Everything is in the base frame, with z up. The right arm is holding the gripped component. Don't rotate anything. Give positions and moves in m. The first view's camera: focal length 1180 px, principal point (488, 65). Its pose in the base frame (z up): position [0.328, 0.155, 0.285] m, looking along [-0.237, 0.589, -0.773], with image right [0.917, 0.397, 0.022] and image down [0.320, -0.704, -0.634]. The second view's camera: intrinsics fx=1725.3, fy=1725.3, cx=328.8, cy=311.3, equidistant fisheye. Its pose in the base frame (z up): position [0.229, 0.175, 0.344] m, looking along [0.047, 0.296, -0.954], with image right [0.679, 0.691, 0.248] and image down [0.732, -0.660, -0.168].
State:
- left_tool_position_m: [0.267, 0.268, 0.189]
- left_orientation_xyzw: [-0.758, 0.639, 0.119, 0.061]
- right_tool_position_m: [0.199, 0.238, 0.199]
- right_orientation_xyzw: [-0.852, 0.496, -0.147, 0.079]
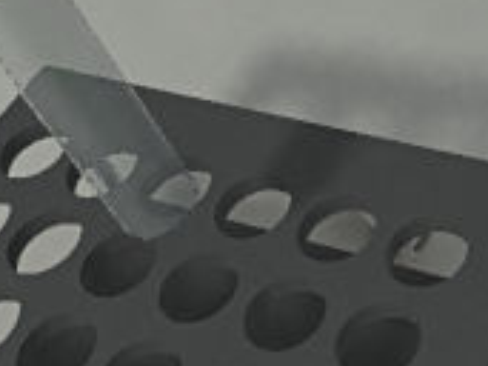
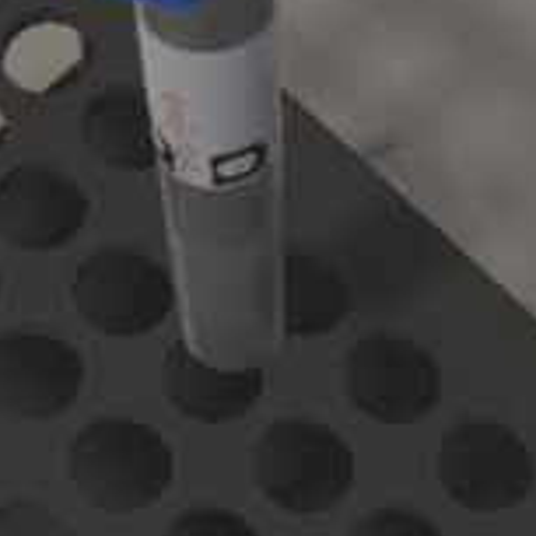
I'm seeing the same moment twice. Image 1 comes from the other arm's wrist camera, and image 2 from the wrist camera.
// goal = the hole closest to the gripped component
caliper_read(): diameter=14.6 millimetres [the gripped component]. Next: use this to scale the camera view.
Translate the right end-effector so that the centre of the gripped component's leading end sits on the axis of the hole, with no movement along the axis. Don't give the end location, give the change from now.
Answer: [-0.002, -0.001, -0.001]
